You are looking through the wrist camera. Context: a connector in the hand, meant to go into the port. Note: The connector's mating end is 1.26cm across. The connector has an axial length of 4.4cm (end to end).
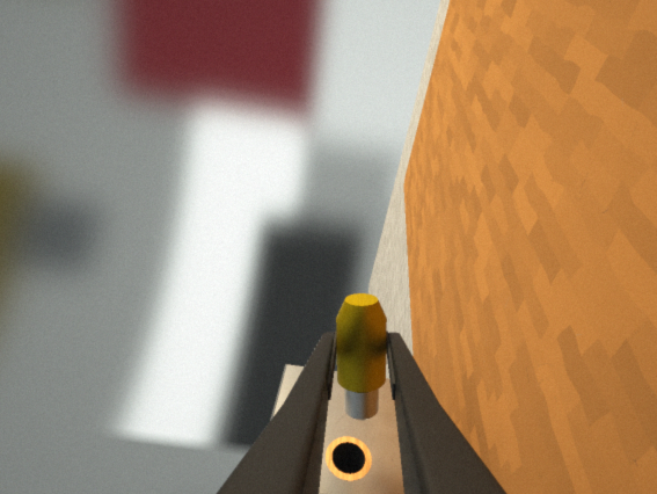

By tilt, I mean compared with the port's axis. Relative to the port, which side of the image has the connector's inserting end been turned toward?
Right
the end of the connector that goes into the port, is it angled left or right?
right
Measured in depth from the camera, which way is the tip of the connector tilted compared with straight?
Toward the camera
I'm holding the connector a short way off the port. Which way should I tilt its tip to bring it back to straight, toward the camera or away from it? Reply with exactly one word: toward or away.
away
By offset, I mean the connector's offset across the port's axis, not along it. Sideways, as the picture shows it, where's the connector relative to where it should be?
Too far right
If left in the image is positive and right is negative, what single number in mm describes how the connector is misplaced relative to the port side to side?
-1 mm
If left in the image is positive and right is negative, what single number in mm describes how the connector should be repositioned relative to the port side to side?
+1 mm
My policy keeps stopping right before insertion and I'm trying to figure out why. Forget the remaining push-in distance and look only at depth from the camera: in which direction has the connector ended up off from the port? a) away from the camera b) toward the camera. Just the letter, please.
a
